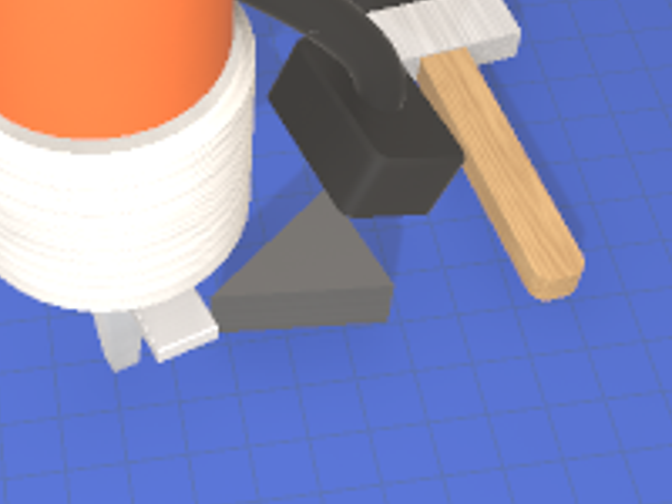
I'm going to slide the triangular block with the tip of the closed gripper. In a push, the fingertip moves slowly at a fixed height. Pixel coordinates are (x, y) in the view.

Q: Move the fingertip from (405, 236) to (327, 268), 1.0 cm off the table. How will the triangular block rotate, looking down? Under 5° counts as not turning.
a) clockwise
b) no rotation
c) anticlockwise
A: b
